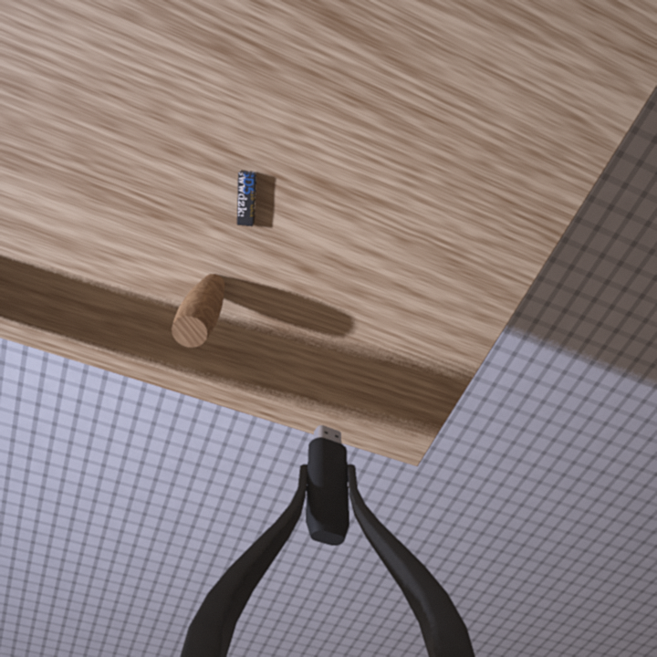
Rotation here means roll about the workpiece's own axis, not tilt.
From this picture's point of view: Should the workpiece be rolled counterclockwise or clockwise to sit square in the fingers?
Counterclockwise
